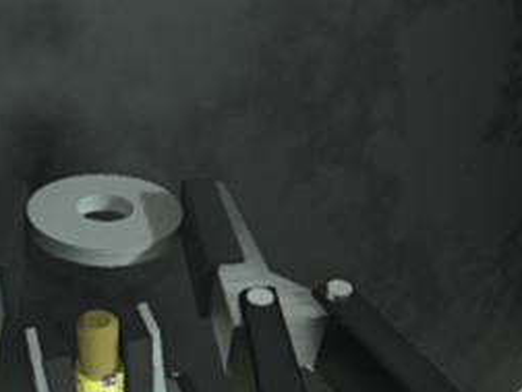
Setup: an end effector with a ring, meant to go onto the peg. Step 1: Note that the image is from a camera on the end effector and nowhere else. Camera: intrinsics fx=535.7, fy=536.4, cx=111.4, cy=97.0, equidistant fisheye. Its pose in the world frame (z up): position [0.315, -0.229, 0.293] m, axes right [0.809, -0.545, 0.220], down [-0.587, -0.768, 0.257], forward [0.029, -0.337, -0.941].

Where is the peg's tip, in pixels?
(97, 319)
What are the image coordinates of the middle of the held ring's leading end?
(104, 223)
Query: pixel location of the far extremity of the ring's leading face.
(103, 189)
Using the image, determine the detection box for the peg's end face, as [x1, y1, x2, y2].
[83, 309, 111, 329]
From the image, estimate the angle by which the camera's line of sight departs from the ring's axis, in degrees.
60
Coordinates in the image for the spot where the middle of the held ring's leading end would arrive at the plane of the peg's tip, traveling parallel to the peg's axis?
(106, 322)
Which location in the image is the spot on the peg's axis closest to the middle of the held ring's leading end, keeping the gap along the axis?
(94, 220)
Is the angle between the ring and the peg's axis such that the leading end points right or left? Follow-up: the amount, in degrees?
3° left
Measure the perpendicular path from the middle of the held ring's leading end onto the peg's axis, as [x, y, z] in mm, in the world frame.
[-1.8, 1.4, -1.8]
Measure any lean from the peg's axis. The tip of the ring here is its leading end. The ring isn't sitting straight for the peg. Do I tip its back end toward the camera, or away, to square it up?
Toward
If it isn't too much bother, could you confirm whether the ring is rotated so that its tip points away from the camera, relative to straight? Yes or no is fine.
No
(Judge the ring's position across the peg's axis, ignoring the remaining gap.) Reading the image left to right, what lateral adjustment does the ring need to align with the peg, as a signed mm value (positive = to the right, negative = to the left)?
-2.6 mm
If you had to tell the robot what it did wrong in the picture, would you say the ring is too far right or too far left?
I'd say it's too far right.
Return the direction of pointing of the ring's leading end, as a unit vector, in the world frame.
[-0.58, -0.81, -0.03]
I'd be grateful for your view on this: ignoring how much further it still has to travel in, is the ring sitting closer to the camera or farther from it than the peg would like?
closer
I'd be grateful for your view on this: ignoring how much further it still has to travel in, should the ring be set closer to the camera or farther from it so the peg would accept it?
farther
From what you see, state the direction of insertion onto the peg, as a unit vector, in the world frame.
[-0.53, -0.84, -0.10]
